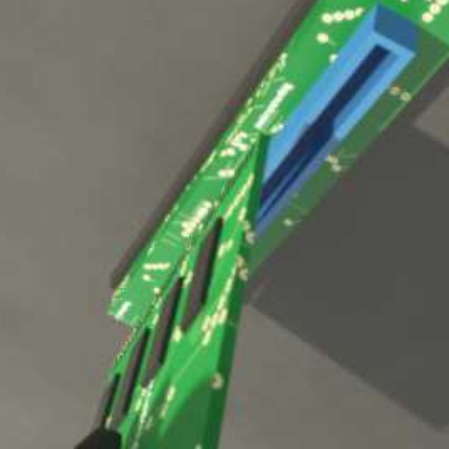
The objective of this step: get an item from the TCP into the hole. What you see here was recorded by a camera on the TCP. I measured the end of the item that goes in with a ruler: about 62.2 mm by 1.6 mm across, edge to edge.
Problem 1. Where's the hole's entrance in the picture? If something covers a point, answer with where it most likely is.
(279, 181)
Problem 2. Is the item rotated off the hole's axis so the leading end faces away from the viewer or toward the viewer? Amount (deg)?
Away, 5°
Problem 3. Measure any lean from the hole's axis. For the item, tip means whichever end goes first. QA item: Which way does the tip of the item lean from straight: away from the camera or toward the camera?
The tip leans 5° away from the camera.
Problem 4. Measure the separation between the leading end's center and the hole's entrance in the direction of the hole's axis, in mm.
10 mm
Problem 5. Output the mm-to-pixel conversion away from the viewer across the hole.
4.3
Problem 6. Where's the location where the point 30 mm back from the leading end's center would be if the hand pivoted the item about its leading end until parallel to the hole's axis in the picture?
(122, 437)
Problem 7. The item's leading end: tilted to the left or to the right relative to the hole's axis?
Left
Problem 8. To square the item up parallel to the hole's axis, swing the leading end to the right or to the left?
Right
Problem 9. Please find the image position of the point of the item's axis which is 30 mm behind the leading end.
(138, 431)
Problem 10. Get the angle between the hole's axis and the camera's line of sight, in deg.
47°
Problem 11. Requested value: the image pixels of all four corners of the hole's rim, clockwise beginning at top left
(376, 43), (400, 55), (208, 282), (191, 273)
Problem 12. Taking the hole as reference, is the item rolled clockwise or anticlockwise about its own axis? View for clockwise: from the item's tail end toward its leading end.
Anticlockwise
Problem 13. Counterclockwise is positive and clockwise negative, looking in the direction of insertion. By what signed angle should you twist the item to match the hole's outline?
-2°
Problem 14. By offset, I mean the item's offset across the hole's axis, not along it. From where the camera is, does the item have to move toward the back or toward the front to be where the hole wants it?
front
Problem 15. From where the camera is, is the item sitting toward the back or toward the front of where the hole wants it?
back
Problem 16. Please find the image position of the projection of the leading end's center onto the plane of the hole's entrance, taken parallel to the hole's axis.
(198, 214)
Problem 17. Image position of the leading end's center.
(182, 261)
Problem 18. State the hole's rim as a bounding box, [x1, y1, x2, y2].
[191, 43, 400, 282]
